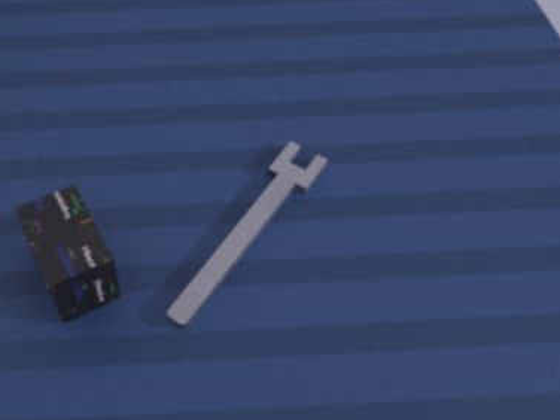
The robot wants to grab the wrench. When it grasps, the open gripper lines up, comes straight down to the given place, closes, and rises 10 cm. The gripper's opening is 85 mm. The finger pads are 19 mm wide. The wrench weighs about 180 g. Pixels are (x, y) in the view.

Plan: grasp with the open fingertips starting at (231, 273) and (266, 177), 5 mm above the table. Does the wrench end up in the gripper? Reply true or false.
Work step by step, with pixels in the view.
Way in: a finger hits the wrench at (279, 177).
Answer: false
